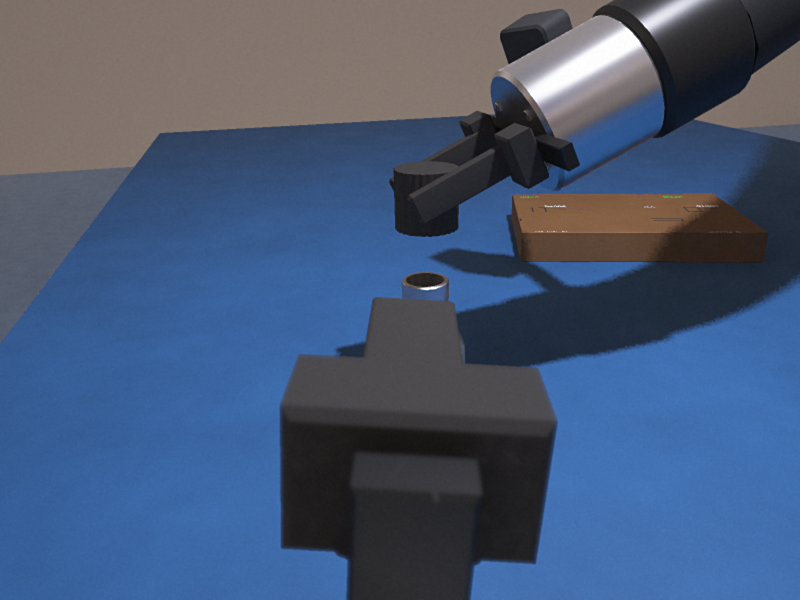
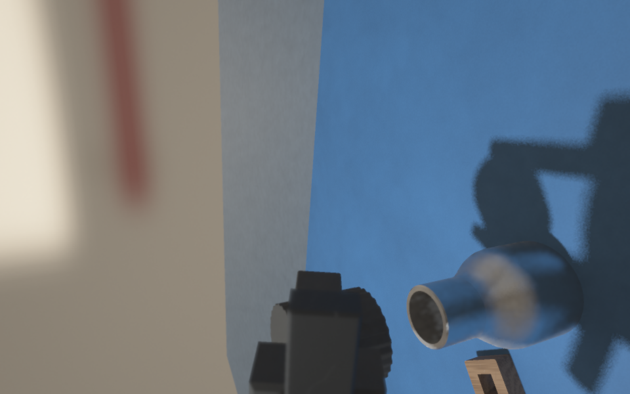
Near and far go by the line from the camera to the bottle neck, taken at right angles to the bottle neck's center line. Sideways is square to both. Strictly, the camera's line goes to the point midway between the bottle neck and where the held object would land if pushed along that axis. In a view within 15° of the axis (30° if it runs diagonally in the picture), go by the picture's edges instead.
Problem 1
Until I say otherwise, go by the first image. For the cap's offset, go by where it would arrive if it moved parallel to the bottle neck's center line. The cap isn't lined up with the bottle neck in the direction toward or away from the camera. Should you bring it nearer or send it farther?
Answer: Nearer
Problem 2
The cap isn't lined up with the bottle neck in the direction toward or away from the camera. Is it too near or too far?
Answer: Too far
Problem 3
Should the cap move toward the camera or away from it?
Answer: toward
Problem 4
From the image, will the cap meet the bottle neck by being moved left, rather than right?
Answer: Yes
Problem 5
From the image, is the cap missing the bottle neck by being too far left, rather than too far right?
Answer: No
